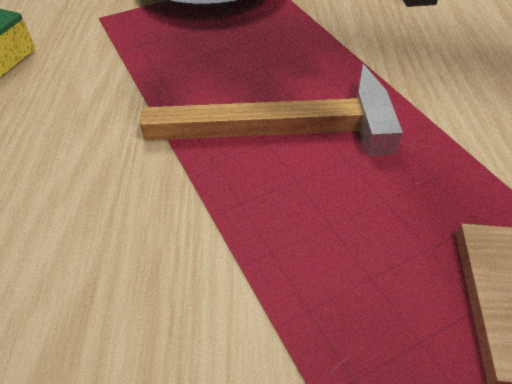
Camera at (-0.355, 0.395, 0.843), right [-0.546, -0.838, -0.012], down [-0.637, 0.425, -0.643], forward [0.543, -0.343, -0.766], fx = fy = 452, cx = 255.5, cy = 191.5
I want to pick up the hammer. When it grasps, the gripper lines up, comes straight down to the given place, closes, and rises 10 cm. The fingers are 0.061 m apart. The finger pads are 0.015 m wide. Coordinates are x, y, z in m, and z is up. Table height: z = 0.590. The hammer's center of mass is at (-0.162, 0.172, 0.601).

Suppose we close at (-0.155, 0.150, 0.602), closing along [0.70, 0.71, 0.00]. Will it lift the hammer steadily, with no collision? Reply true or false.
true
